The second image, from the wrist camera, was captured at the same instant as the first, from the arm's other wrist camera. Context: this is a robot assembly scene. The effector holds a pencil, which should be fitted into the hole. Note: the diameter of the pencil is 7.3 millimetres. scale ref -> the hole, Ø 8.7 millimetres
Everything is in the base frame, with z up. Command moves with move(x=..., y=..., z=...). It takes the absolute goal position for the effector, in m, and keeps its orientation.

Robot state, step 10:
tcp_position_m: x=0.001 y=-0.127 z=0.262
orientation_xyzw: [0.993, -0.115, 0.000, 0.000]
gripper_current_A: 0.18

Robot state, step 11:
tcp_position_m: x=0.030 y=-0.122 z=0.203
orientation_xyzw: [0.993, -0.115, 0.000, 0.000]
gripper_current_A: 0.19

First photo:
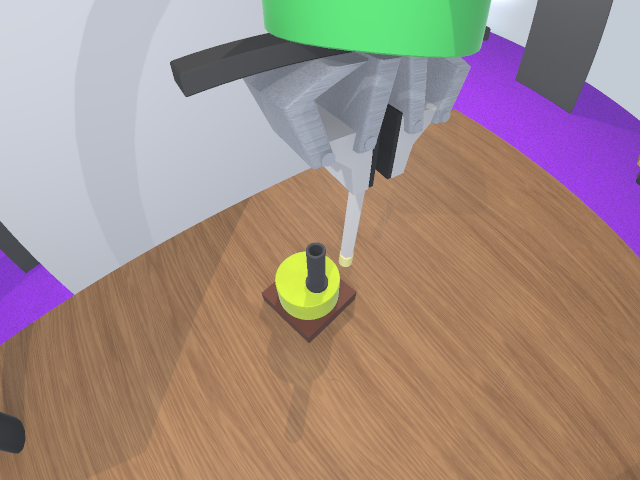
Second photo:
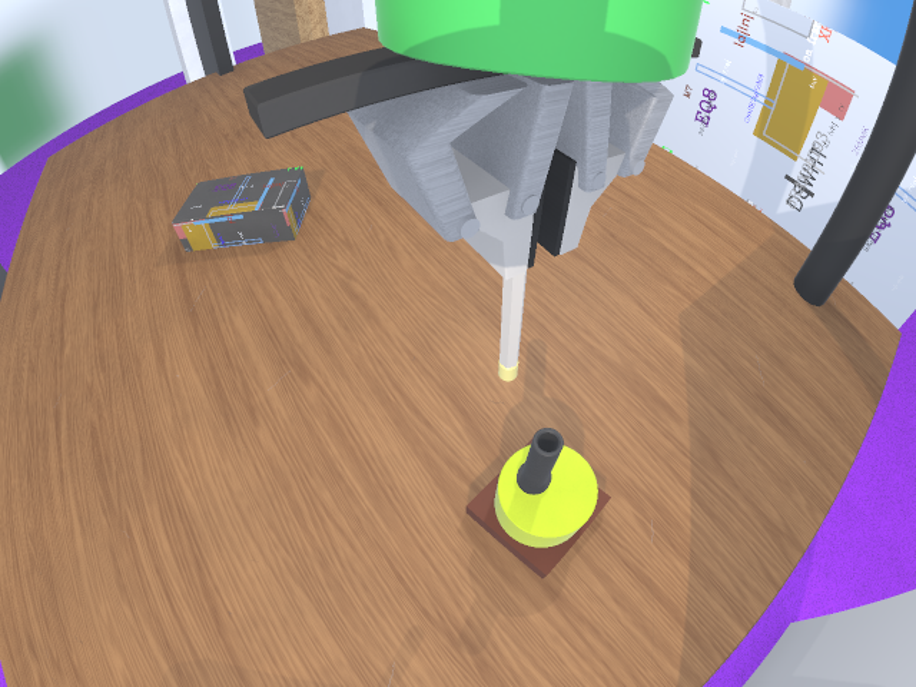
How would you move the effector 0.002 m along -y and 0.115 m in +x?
move(x=0.145, y=-0.124, z=0.203)
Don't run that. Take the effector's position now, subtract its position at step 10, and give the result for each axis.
x=0.029 y=0.005 z=-0.059
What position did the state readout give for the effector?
x=0.030 y=-0.122 z=0.203
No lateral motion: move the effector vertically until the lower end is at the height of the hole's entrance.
move(x=0.030, y=-0.122, z=0.186)
